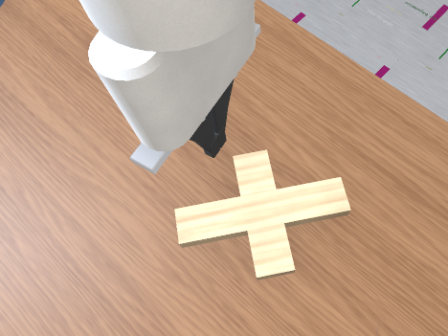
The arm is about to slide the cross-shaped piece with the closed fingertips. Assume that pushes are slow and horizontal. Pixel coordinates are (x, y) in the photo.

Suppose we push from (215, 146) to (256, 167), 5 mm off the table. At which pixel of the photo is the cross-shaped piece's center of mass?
(262, 212)

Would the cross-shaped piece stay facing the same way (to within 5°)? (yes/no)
no
